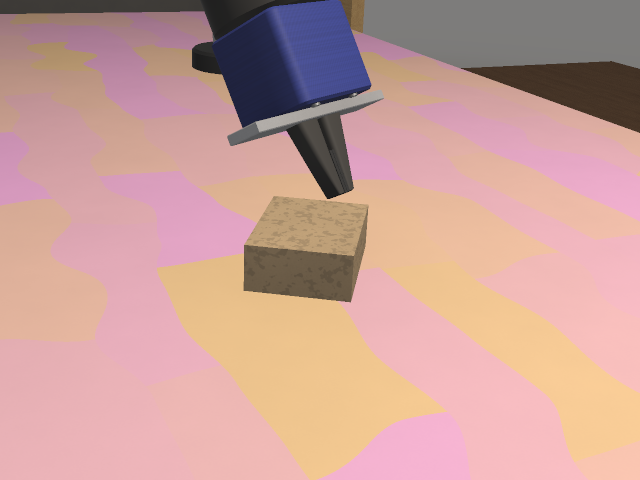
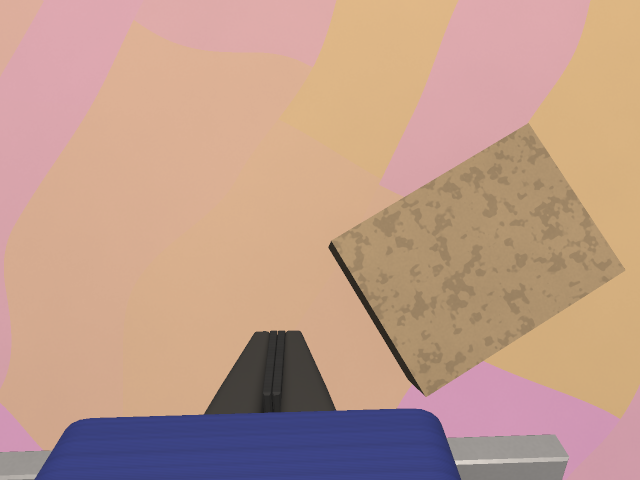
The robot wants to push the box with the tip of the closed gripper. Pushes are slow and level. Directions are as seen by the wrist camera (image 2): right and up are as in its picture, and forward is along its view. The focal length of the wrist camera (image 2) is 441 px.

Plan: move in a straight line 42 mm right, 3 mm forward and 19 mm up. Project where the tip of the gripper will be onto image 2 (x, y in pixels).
(419, 278)

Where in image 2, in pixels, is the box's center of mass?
(464, 257)

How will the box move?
It slides along with almost no turn.

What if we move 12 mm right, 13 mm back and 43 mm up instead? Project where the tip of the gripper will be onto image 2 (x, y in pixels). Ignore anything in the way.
(319, 194)
